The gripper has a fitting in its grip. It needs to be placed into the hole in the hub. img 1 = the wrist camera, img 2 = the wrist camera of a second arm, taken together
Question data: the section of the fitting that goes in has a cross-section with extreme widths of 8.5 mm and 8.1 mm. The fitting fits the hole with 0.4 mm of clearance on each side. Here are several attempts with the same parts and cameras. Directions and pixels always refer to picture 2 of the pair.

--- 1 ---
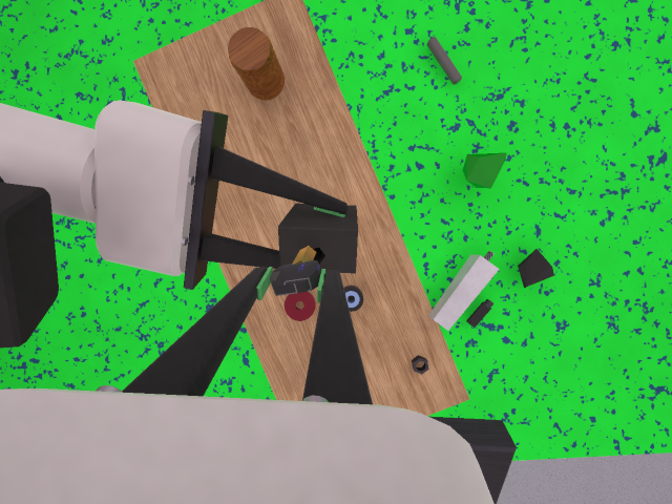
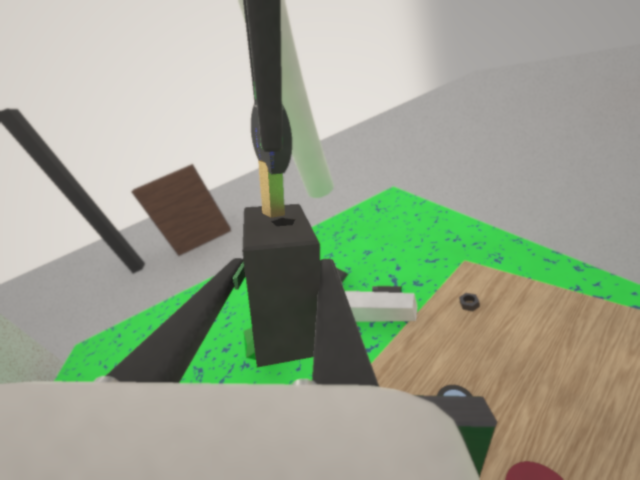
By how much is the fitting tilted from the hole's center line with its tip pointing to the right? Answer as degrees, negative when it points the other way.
0
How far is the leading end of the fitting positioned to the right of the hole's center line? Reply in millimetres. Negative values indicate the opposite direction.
-3
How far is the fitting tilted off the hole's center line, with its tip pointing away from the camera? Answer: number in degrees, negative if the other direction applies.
3
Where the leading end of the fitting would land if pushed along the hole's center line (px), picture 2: (275,225)

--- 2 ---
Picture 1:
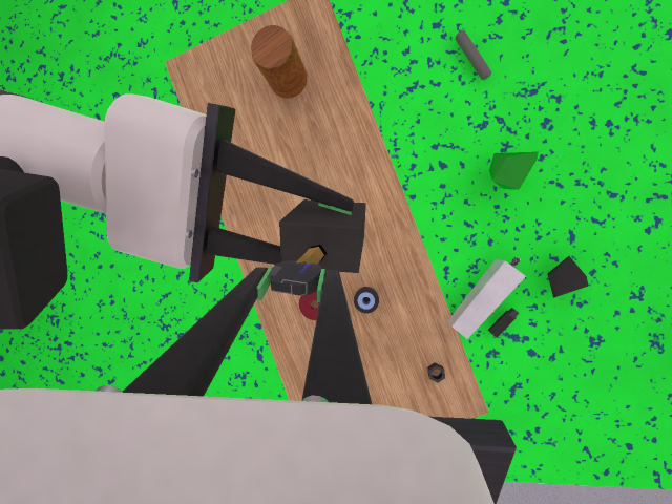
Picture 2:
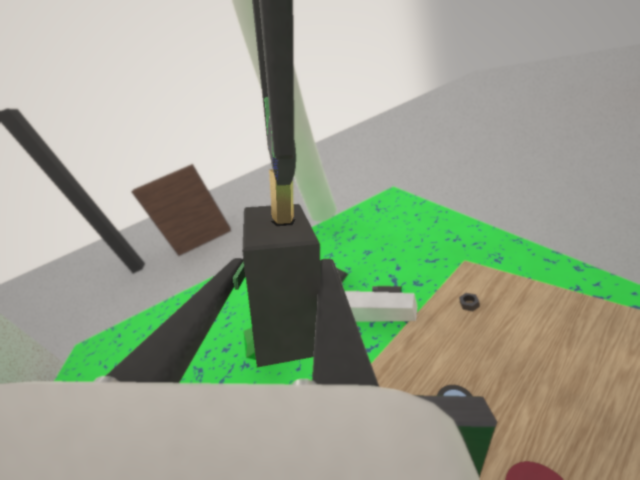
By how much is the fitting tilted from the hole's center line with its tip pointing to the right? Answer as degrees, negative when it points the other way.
-1
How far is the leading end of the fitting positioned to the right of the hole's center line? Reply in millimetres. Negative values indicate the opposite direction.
0
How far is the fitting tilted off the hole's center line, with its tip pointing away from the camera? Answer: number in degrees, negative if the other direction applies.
7
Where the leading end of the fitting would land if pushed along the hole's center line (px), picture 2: (283,222)

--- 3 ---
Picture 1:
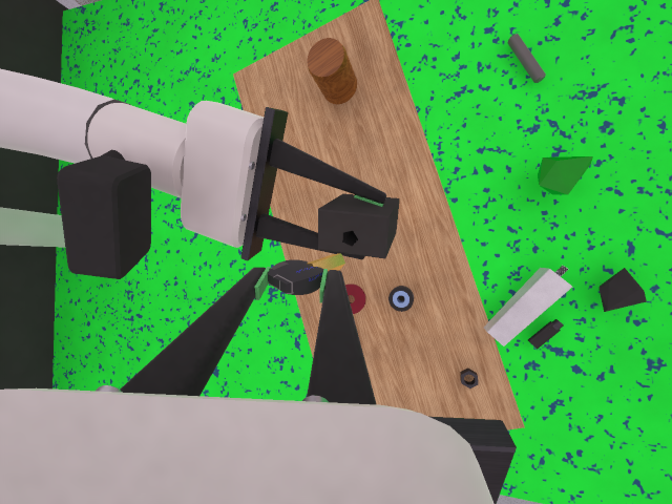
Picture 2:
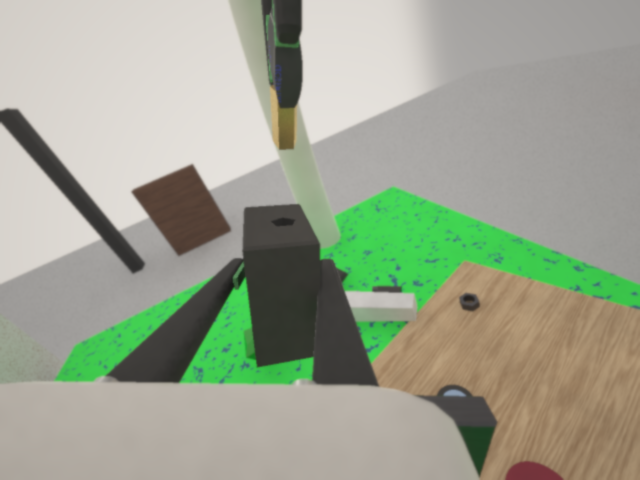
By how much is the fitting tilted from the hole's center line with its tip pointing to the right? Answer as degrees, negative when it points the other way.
-1
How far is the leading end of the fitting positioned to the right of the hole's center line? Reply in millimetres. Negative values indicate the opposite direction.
2
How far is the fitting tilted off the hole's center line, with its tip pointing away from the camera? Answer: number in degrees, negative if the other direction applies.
26
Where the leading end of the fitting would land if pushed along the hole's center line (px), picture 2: (288,219)

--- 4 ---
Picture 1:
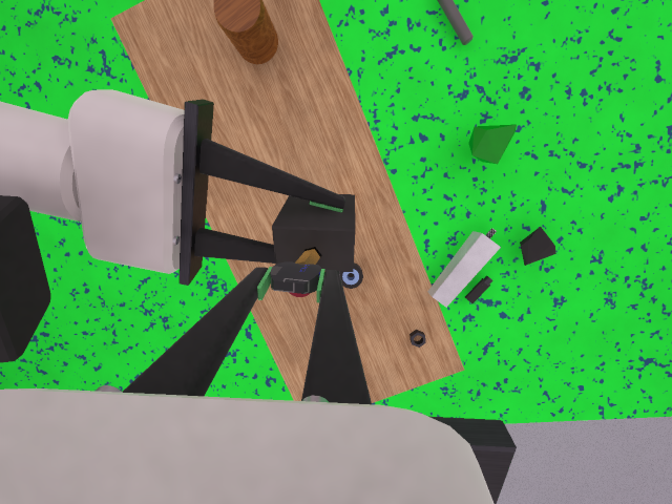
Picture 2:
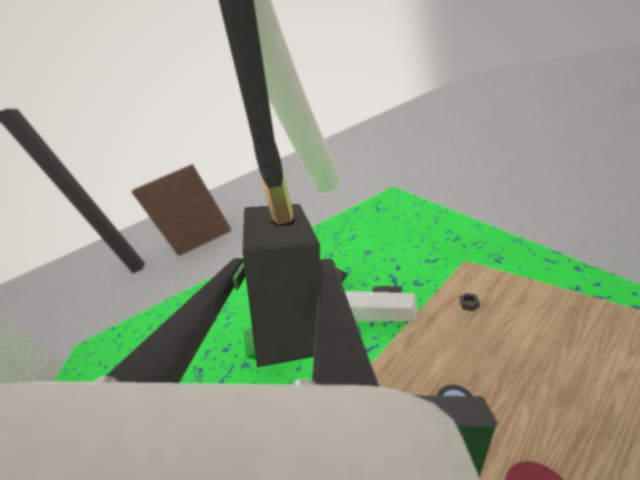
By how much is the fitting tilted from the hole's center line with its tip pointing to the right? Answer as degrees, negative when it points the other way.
10
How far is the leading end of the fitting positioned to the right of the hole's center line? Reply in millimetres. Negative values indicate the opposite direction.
0
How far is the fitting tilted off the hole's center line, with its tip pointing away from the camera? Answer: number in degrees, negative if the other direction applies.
9
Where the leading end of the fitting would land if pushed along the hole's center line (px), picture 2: (283,221)

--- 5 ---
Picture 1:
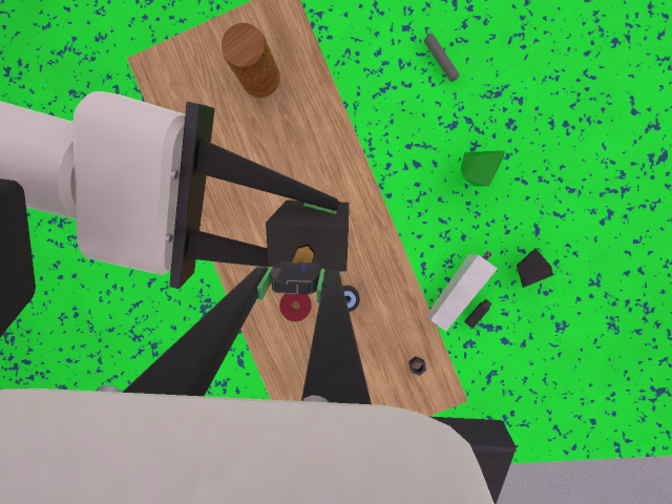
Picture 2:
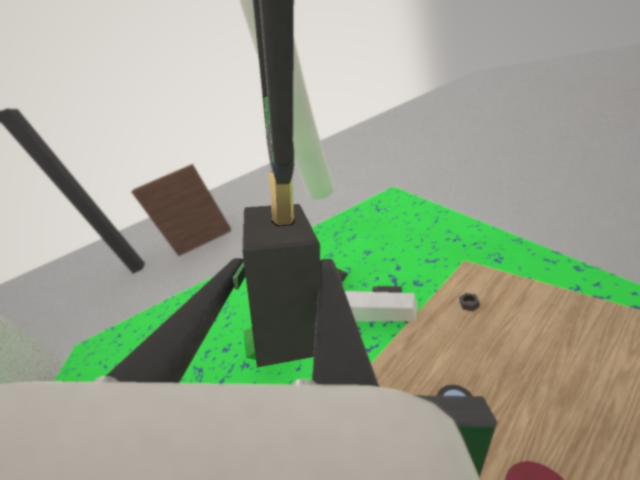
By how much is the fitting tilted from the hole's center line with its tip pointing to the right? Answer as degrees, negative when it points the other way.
0
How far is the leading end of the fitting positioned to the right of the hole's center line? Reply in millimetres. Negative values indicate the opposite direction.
0
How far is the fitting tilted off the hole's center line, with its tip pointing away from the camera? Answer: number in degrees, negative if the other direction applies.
0
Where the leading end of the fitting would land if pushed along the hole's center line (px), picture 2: (283,221)

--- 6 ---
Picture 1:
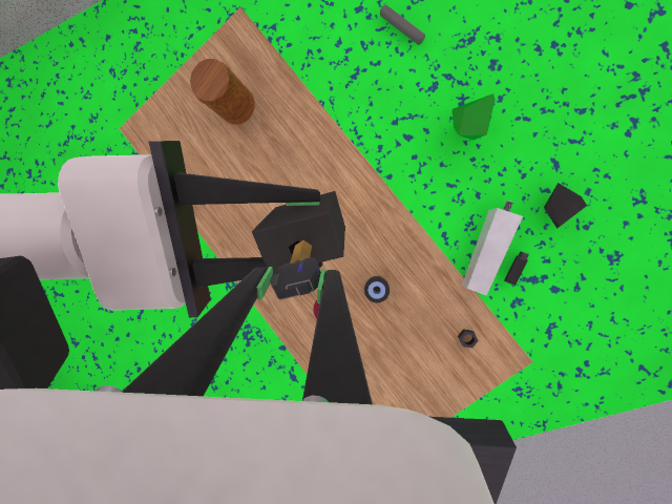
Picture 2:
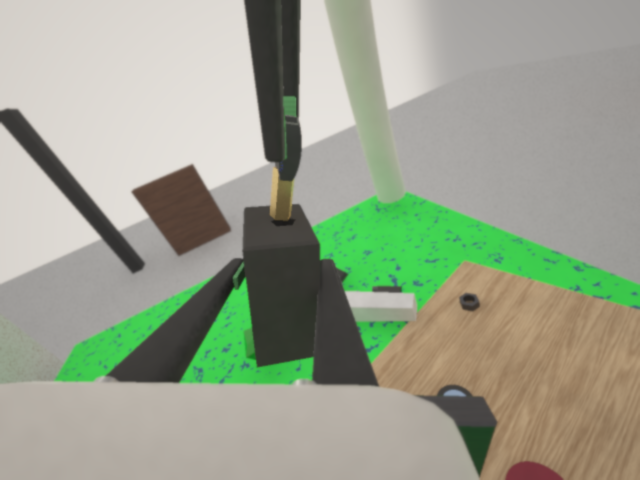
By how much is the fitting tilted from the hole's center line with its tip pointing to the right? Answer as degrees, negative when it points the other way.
-8
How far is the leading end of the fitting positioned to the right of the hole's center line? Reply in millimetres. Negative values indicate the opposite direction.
-1
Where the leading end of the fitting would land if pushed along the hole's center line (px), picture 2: (280,218)
